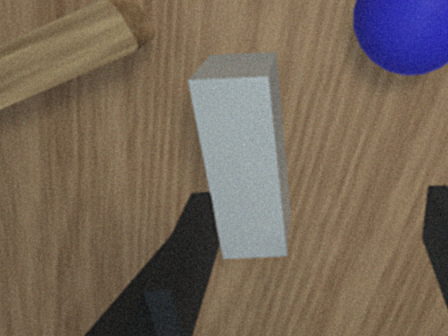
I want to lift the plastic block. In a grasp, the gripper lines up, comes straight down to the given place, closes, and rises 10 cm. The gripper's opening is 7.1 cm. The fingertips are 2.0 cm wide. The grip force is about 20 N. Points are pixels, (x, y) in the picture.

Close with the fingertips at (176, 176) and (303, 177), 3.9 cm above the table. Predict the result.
It's held firmly, and lifts cleanly.
